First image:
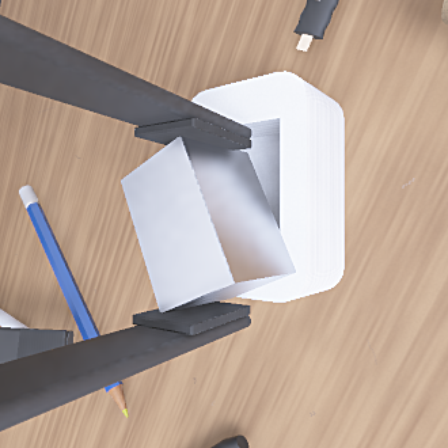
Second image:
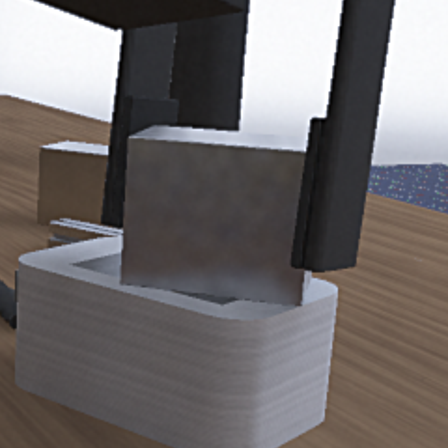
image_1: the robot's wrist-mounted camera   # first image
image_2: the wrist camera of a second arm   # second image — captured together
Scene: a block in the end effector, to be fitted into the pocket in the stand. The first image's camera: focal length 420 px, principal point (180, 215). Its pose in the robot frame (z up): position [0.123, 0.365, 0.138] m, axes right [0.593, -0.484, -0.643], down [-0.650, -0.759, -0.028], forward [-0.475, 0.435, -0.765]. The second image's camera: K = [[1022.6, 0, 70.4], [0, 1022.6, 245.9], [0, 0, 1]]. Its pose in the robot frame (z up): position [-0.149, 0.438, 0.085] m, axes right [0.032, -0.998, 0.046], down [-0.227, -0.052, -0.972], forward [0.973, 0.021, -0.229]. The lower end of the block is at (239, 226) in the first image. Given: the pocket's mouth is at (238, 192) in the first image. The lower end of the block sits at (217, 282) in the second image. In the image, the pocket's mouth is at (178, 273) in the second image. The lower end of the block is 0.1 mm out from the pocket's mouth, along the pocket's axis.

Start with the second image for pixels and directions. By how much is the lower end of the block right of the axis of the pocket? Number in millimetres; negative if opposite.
+8.9
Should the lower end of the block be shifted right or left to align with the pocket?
Left
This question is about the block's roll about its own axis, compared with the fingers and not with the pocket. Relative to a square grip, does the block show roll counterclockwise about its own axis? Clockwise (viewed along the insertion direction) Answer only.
Yes
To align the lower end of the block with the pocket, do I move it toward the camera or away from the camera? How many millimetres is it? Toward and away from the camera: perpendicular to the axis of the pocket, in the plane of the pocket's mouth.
Away, 5.6 mm
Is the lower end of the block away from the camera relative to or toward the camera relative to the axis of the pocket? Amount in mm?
Toward, 5.6 mm
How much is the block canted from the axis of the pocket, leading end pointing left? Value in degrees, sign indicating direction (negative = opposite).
0
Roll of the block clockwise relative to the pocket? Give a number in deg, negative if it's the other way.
-24
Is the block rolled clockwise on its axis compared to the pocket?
No
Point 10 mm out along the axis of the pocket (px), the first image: (220, 190)
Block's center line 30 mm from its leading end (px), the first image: (175, 225)
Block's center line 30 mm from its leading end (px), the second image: (228, 147)
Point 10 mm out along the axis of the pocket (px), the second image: (181, 230)
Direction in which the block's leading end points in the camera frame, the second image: [-0.05, 0.97, 0.23]
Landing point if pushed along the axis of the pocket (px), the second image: (217, 282)
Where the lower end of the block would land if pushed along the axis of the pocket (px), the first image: (239, 226)
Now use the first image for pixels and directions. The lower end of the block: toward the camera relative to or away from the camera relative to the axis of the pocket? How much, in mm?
Toward, 1.1 mm
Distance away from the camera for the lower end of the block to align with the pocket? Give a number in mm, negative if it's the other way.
+1.1
